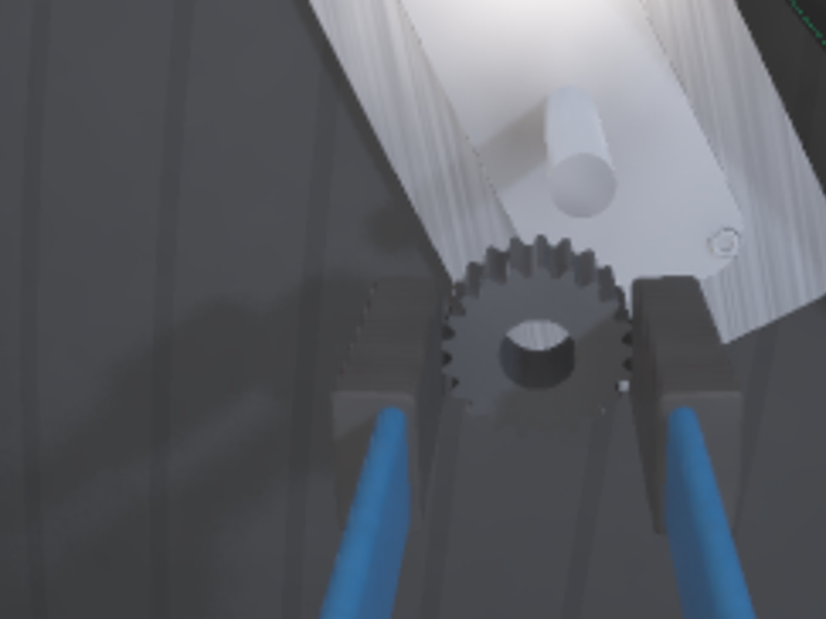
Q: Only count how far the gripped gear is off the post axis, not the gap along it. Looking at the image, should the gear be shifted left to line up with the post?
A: No
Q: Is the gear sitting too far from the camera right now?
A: Yes
